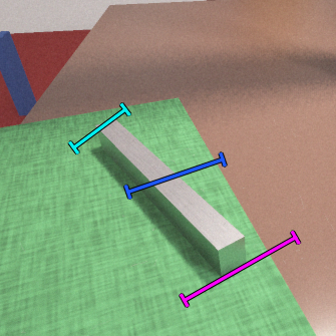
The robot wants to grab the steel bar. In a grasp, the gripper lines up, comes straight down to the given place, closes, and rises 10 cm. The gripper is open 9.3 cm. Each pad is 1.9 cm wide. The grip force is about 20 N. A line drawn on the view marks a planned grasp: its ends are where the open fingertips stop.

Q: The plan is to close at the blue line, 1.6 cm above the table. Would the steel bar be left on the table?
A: No
